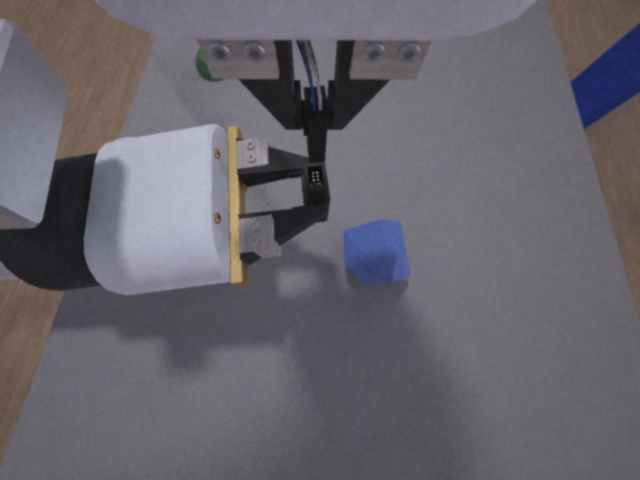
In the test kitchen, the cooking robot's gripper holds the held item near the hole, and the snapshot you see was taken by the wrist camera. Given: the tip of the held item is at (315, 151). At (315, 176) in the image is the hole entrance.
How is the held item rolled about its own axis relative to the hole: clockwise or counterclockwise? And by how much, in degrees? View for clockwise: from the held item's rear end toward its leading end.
0°
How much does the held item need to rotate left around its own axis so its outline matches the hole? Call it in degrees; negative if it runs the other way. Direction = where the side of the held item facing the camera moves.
0
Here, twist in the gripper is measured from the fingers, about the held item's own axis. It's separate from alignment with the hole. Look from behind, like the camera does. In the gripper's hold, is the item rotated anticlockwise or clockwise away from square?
It's rotated anticlockwise by 6 degrees.
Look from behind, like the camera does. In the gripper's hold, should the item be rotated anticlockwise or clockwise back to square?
It should be rotated clockwise by 6 degrees.
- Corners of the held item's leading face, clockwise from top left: (306, 140), (321, 139), (325, 162), (309, 163)
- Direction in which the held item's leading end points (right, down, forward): [0.00, 0.31, 0.95]
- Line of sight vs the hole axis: 30°
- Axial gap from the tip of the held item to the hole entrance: 20.5 mm
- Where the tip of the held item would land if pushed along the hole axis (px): (315, 176)
